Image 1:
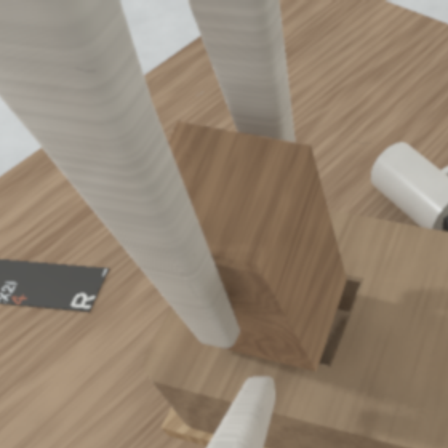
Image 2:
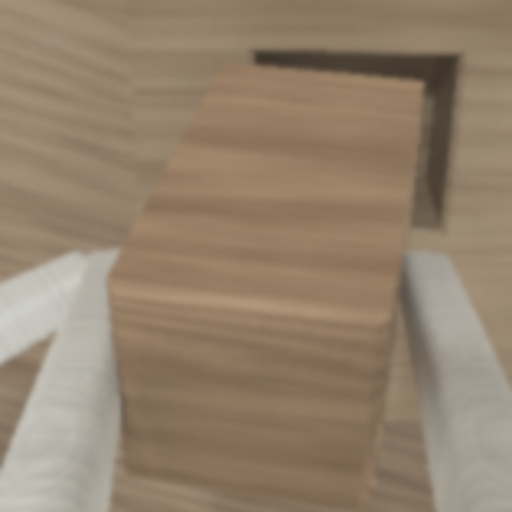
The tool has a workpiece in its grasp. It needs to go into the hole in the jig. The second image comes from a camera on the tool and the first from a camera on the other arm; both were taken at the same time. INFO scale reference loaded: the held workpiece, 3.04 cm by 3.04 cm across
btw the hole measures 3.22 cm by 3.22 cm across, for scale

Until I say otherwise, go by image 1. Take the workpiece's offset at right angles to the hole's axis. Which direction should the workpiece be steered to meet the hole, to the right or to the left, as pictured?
It should be steered to the right.
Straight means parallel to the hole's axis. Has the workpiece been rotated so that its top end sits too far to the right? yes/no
no
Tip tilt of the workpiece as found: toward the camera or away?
As found, the tip is tilted 10.0° away from the camera.
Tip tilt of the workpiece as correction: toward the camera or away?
As correction, the tip should be tilted 10.0° toward the camera.
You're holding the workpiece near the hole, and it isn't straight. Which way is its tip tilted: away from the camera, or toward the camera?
away
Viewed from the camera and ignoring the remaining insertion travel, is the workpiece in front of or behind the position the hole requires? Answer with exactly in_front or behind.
in_front
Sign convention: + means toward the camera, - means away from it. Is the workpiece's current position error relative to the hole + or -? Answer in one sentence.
The error is +.
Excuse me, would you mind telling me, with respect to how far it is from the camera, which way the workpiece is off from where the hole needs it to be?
Too near the camera
